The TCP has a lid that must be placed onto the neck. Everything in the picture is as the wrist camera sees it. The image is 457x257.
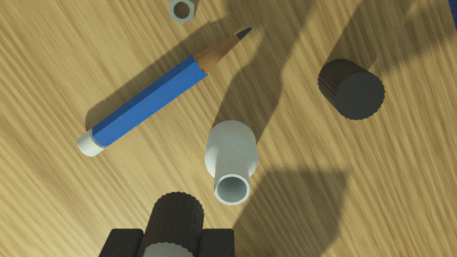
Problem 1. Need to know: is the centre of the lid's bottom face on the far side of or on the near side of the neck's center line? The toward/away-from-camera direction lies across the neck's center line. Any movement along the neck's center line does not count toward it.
Far side
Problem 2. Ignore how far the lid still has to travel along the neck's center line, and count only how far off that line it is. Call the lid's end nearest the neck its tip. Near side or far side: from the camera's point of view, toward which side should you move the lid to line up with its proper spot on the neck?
Near side
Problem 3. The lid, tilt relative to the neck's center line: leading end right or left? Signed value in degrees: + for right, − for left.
0
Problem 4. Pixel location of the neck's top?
[232, 189]
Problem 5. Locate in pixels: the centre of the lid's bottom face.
[178, 213]
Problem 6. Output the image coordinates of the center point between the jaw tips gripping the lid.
[173, 238]
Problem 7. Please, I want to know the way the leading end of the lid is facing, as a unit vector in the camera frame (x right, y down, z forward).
[0.00, -0.37, 0.93]
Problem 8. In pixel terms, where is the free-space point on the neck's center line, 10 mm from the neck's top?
[232, 205]
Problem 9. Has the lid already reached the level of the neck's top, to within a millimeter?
No
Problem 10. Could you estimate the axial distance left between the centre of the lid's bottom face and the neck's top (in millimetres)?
3.6 mm
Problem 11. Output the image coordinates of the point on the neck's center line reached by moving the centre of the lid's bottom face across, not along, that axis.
[232, 195]
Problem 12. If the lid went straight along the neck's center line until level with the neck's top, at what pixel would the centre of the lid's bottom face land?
[179, 207]
